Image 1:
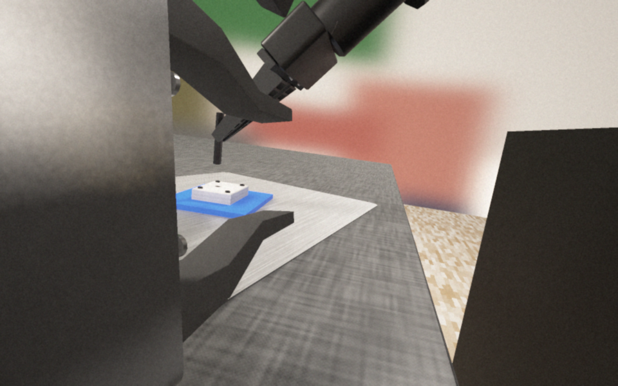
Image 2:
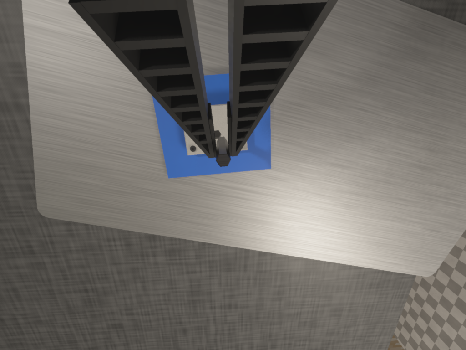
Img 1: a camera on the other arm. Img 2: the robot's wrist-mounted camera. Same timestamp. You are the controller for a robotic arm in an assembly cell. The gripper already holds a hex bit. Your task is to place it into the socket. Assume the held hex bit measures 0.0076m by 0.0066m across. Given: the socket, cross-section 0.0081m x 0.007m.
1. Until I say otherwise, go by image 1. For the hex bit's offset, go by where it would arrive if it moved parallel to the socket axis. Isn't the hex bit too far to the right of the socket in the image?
No

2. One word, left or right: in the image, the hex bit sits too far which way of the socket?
left

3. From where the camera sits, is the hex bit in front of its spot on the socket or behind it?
in front

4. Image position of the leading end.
(217, 164)

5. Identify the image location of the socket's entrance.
(218, 186)

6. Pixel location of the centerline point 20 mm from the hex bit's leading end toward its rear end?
(218, 143)

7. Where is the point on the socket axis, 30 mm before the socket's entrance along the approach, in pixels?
(220, 156)

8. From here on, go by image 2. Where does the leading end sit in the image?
(221, 141)

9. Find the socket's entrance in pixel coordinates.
(216, 134)

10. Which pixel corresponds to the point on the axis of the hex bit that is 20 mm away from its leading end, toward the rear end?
(222, 147)

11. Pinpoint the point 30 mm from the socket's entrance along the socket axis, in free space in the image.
(216, 142)

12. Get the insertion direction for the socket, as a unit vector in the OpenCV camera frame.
[-0.06, -0.34, 0.94]

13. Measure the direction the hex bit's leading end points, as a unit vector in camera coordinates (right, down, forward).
[-0.06, -0.34, 0.94]

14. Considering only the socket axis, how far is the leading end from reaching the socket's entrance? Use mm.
22.6 mm

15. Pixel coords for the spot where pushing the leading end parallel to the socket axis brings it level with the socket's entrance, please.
(221, 135)

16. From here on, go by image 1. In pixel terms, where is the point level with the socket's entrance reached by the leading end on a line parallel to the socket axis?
(215, 186)
